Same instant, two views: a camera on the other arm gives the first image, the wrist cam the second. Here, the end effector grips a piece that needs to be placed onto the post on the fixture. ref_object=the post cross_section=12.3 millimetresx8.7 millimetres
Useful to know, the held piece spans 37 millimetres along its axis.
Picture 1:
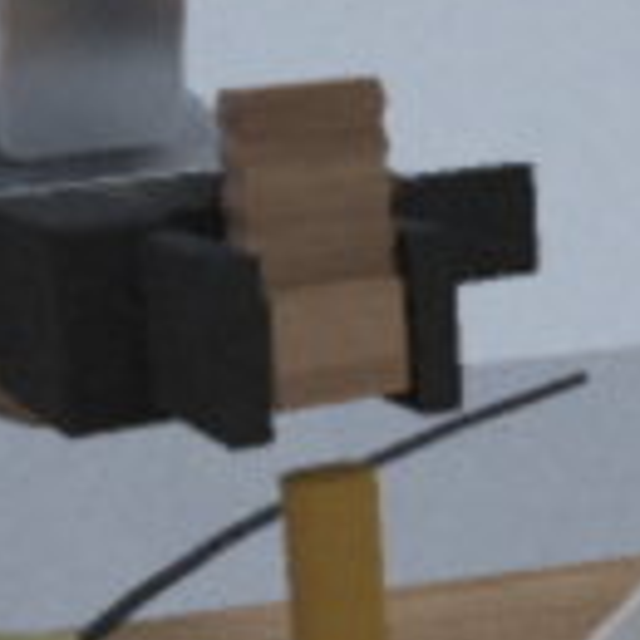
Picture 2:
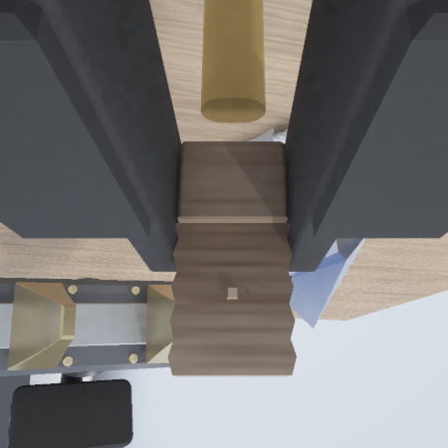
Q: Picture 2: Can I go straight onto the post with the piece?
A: Yes. It's lined up and straight, so guide it straight on.
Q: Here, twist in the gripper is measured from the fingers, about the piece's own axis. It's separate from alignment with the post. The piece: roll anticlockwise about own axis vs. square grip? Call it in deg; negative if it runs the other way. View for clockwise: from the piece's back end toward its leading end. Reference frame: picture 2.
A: 0
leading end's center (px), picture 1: (321, 391)
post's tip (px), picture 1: (327, 472)
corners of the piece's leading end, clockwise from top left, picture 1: (233, 393), (363, 371), (412, 390), (276, 414)
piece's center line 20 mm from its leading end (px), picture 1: (309, 228)
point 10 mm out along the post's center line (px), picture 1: (321, 393)
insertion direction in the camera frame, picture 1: [0.07, 0.98, 0.20]
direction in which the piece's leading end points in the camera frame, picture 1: [0.07, 0.98, 0.20]
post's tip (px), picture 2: (233, 111)
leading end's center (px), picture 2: (233, 159)
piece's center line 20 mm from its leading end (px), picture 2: (232, 266)
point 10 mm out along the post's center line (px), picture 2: (233, 158)
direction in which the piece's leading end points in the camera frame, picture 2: [0.00, -0.93, 0.37]
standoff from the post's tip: 10.1 mm
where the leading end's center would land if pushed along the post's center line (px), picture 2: (233, 111)
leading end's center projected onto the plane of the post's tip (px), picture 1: (327, 472)
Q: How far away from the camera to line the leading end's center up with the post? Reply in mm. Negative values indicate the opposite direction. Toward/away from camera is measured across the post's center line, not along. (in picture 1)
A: 0.0
